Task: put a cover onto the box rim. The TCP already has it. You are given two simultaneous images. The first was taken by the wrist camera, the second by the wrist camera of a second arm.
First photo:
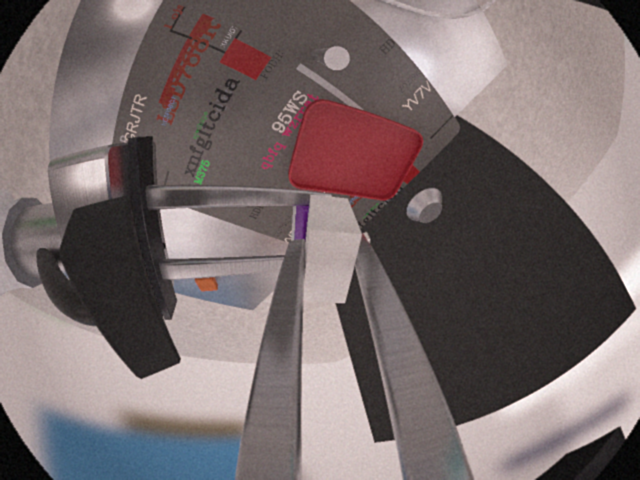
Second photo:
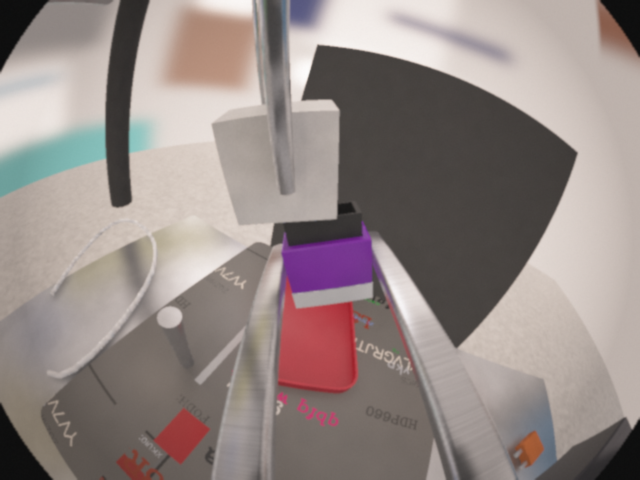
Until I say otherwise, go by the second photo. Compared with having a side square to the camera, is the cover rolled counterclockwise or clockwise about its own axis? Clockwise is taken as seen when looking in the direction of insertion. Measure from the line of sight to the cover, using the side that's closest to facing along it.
Clockwise
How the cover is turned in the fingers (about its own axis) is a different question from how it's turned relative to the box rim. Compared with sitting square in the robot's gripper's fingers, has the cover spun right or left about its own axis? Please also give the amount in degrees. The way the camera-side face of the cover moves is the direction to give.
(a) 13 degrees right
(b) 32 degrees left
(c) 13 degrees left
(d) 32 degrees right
c
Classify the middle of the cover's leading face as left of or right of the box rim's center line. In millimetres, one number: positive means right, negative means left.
-11.2
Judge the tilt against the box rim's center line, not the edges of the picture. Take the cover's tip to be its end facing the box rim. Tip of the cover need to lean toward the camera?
Yes
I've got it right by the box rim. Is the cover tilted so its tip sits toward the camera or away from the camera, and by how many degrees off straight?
Tip away from the camera, 14°
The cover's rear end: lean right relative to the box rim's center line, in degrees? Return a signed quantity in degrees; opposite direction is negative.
4
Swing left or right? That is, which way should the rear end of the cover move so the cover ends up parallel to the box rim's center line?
Left
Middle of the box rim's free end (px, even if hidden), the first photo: [321, 244]
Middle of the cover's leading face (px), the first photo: [324, 227]
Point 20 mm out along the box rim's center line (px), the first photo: [334, 265]
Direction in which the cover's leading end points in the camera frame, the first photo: [-0.05, -0.50, 0.87]
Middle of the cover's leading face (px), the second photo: [287, 207]
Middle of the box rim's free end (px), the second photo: [321, 211]
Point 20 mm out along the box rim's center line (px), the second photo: [313, 154]
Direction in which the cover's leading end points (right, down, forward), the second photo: [0.01, 0.72, 0.69]
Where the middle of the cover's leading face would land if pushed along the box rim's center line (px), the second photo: [289, 216]
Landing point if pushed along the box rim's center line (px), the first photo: [322, 224]
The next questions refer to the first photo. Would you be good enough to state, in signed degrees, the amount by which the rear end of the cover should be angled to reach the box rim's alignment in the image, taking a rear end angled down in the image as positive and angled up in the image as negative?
-4°
